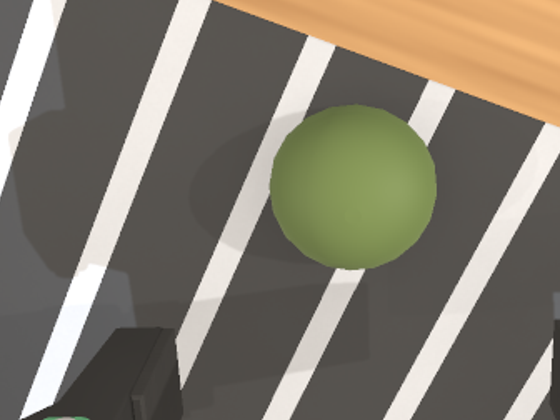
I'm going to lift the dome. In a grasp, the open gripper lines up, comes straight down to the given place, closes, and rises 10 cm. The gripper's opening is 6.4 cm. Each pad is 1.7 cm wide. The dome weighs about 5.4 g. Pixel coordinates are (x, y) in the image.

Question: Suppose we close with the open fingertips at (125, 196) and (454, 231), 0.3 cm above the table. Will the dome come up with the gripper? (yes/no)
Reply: yes
